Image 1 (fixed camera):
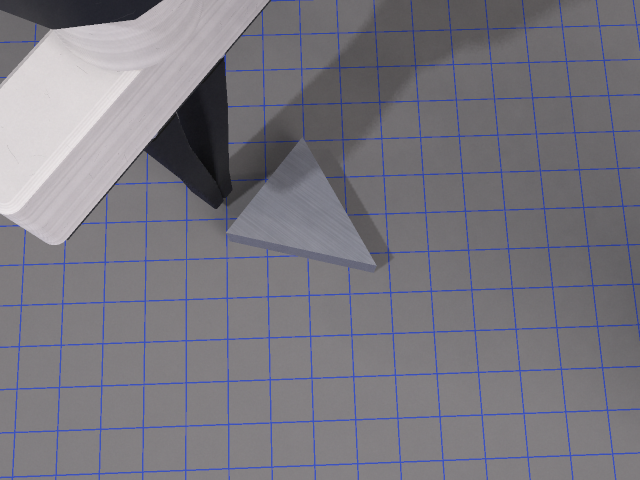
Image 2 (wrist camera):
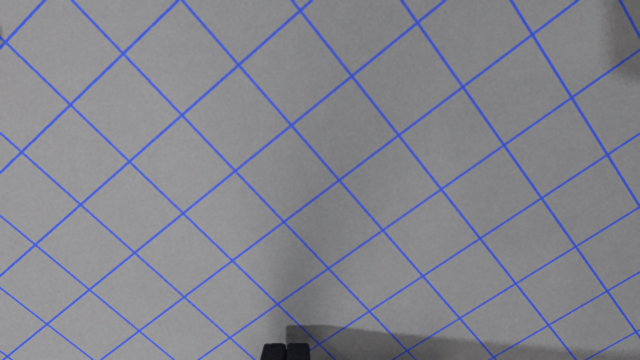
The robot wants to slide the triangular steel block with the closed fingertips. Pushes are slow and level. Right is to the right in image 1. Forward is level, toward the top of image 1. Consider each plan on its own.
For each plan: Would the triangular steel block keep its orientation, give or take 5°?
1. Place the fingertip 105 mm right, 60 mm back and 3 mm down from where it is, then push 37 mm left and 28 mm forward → Yes.
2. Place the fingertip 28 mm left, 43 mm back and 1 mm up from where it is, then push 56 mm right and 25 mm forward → No.
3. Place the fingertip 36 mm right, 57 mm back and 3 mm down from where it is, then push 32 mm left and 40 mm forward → No.
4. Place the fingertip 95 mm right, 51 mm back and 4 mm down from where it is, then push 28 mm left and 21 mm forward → Yes.
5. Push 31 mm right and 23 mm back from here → No.
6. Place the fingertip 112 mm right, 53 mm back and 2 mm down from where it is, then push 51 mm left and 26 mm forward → No.
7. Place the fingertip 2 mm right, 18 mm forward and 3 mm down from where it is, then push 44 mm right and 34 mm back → Yes.
